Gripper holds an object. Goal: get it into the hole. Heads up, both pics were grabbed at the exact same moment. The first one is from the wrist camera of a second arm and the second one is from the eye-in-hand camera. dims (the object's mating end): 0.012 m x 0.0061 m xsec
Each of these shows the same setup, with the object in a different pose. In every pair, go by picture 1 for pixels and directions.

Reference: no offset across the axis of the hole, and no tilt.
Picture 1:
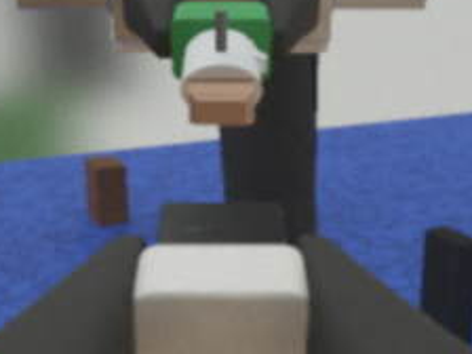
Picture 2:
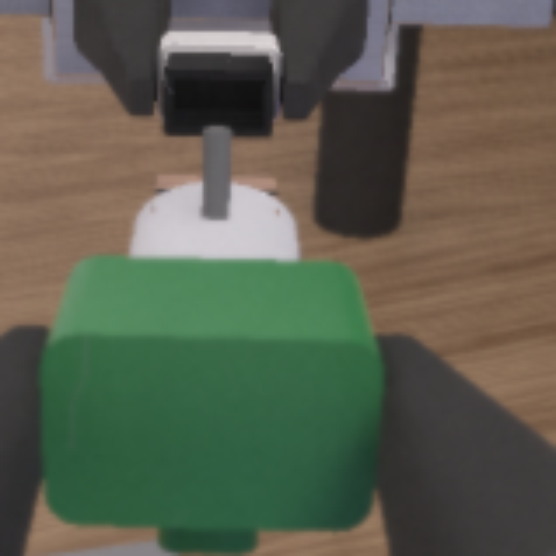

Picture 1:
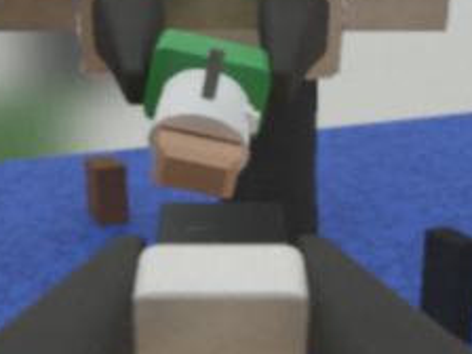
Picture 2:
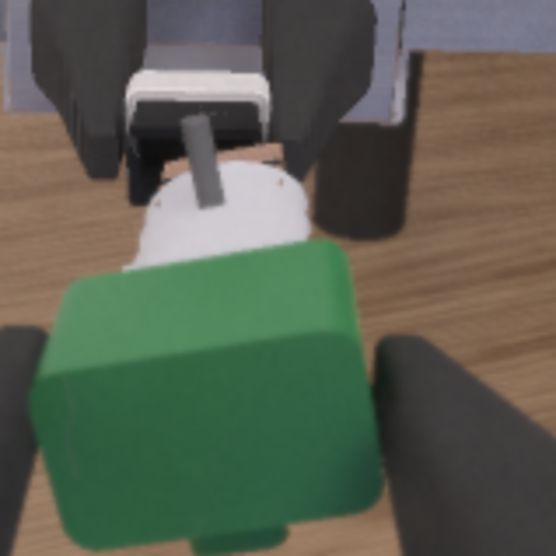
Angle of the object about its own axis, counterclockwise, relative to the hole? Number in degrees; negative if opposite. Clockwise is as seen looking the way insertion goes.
12

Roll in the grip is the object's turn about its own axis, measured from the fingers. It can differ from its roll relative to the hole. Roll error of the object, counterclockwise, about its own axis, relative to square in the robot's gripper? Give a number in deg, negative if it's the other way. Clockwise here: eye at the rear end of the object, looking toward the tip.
12
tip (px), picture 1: [194, 177]

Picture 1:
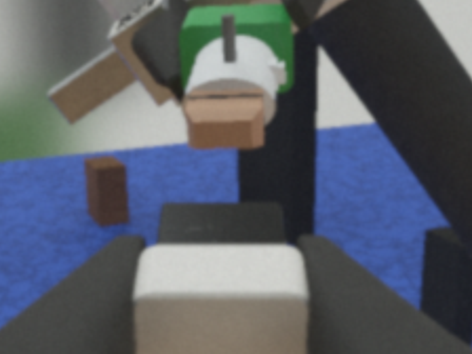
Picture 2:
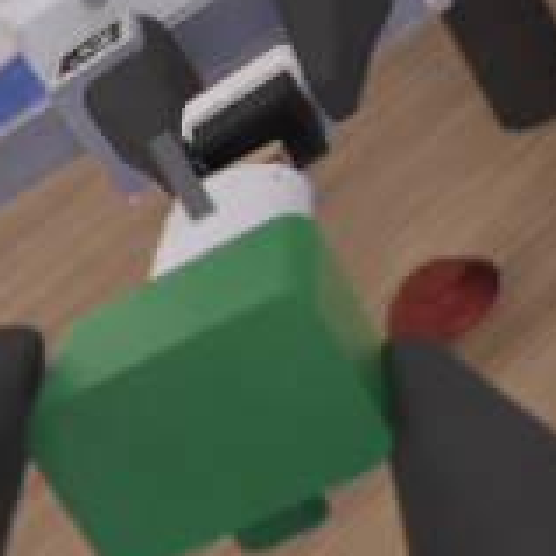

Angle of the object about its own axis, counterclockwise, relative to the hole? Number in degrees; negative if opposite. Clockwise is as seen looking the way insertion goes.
-3

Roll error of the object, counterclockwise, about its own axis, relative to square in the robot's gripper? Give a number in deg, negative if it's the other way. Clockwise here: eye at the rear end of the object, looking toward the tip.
31
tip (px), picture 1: [223, 135]

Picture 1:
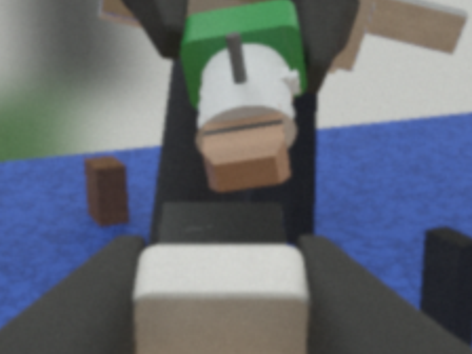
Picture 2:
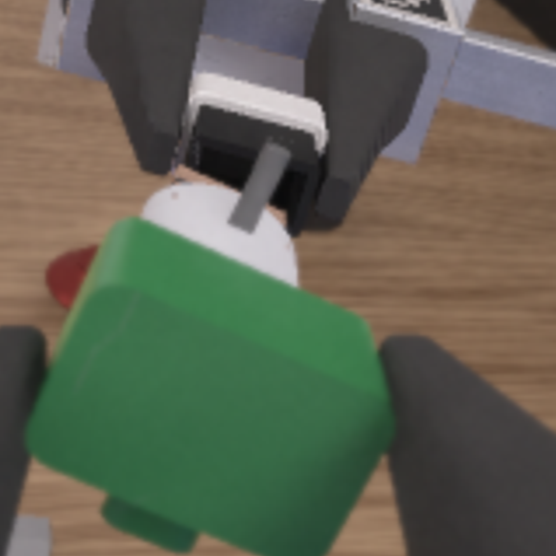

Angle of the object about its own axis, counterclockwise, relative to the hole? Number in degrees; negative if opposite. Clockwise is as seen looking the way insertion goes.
-10

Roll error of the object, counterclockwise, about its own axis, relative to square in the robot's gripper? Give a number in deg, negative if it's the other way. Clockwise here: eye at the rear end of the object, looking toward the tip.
-24
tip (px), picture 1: [246, 174]
